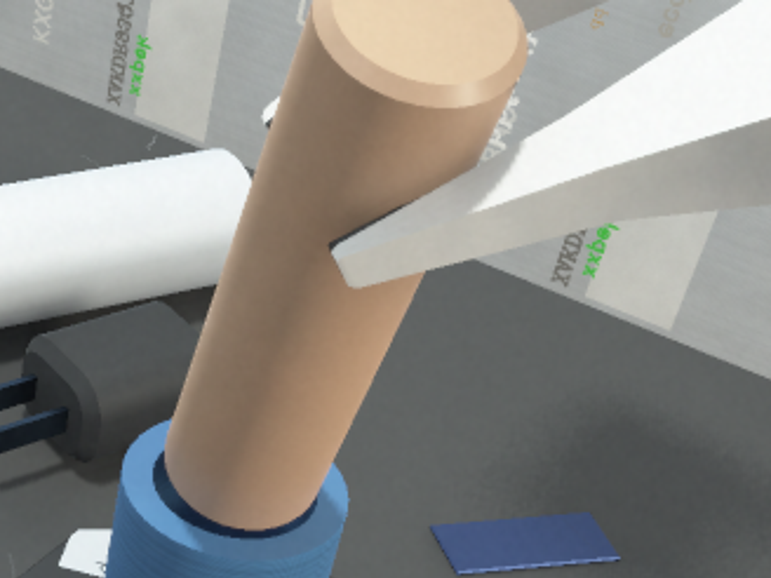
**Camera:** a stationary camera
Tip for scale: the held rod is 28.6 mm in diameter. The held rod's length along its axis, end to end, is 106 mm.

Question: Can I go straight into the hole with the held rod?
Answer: No. Tilt the held rod's rear end 6° left and 16° farther from the camera, pivoting on its tip. Then slide it straight in.
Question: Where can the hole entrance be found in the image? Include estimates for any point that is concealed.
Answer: (235, 483)
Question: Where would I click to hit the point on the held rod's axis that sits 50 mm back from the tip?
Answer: (312, 291)
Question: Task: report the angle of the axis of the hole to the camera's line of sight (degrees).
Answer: 51°
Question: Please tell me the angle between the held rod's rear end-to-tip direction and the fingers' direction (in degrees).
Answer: 60°
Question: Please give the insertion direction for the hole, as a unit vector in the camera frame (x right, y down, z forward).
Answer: [-0.09, 0.73, 0.67]
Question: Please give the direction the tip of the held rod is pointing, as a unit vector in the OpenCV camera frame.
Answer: [-0.12, 0.50, 0.86]
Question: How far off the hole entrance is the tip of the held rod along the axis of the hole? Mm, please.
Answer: 3.8 mm
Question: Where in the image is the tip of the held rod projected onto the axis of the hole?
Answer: (238, 467)
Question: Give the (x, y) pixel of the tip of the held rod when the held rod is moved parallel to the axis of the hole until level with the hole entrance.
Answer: (237, 483)
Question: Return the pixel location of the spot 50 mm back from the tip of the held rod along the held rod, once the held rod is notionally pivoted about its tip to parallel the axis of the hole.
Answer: (293, 226)
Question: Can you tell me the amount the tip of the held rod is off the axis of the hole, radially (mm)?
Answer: 0.4 mm
